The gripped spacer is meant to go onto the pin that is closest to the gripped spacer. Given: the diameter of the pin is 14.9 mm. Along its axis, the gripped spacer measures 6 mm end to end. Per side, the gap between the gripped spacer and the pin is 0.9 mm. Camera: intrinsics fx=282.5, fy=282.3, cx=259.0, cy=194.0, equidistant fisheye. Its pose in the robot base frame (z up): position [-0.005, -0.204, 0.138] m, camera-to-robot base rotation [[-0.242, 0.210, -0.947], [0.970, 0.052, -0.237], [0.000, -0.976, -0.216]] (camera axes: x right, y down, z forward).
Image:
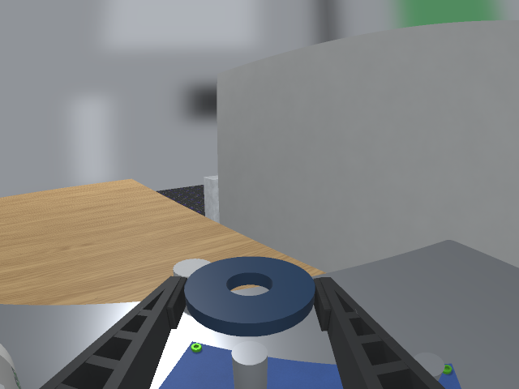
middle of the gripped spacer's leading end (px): (249, 296)
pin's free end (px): (249, 352)
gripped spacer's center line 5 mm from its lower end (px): (249, 284)
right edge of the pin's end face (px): (267, 352)
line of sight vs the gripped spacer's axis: 57°
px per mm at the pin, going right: 2.4
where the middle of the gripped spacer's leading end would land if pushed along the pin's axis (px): (251, 352)
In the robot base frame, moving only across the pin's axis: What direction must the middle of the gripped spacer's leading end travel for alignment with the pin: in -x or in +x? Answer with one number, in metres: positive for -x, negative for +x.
-0.0005
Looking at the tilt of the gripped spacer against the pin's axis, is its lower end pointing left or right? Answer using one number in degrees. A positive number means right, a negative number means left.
0
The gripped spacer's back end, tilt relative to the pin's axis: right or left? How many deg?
0°
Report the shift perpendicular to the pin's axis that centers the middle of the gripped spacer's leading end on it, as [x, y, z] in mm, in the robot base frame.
[0.5, -0.4, 0.0]
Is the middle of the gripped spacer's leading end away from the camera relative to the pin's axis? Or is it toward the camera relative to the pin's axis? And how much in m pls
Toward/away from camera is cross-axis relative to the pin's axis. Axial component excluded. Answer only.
away, 0.0004 m
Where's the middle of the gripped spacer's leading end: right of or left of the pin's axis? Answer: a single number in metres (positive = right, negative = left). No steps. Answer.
0.0006
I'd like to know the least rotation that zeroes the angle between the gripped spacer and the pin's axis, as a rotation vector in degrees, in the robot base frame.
[0, 0, 0]
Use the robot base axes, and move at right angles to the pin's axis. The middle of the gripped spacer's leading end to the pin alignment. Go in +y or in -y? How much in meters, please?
-y, 0.0004 m
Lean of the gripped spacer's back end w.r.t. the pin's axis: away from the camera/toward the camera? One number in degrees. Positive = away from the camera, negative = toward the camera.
0
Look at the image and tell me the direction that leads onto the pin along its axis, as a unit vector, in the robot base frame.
[0.00, 0.00, -1.00]
